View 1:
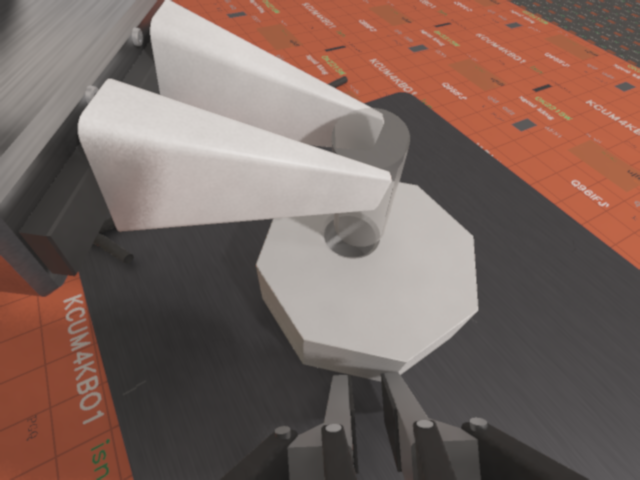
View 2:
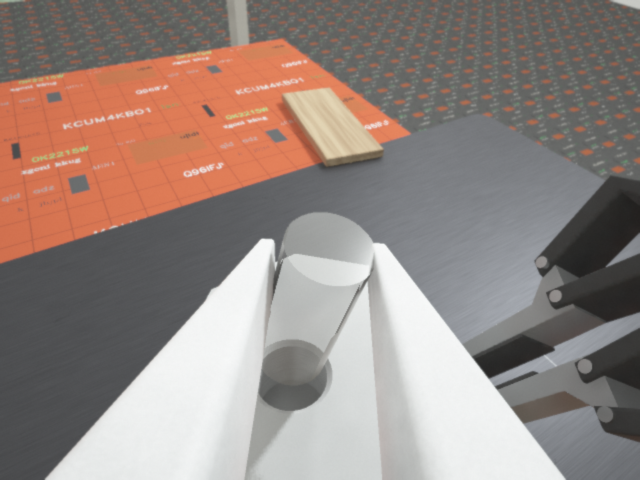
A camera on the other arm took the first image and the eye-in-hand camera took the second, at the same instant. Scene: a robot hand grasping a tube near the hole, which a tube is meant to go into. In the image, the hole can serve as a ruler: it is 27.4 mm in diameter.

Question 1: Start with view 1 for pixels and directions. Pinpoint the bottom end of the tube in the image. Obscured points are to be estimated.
[360, 223]
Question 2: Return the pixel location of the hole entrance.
[350, 233]
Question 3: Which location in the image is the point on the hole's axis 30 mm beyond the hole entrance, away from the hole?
[358, 192]
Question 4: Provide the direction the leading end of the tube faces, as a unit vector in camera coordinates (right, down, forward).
[0.05, 0.40, 0.92]
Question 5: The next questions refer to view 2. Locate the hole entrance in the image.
[291, 373]
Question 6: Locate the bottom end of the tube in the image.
[290, 352]
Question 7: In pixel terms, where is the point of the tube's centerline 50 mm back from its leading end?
[321, 272]
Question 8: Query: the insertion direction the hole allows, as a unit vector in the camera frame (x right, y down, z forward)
[-0.03, 0.74, 0.67]
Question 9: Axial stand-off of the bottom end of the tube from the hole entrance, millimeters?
8.0 mm
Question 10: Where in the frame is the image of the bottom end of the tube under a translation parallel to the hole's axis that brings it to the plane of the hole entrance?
[291, 364]
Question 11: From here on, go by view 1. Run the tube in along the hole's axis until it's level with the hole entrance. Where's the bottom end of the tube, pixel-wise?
[357, 233]
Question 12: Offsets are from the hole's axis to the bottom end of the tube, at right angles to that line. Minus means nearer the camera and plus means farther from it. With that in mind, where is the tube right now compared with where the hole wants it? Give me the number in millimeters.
+1.1 mm
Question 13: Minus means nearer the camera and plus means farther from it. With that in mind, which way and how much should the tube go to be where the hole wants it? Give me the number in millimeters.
-1.1 mm
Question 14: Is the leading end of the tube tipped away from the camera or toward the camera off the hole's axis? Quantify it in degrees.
Away, 12 degrees
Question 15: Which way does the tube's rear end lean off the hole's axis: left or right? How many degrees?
Left, 3 degrees
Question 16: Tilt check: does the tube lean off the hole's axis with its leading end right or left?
Right
